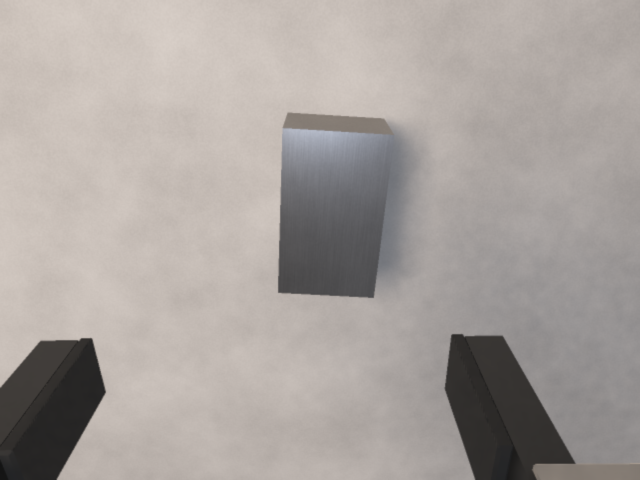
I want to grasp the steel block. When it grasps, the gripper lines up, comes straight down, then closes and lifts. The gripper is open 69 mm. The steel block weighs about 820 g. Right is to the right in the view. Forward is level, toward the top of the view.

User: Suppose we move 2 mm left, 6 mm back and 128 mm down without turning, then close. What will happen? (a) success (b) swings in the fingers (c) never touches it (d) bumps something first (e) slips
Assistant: d
